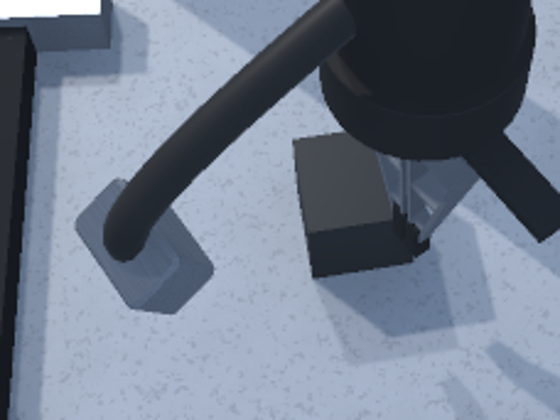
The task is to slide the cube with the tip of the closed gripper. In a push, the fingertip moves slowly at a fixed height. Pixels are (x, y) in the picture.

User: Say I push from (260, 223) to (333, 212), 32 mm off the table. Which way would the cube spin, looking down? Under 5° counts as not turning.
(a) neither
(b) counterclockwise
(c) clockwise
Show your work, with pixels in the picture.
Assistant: In the picture, it goes mostly right.
The center of mass is at (354, 202). Projected to the push's height, it's at (353, 192).
The push's line passes below the center of mass.
Pushing right, below the center of mass, turns it counterclockwise.
Answer: b
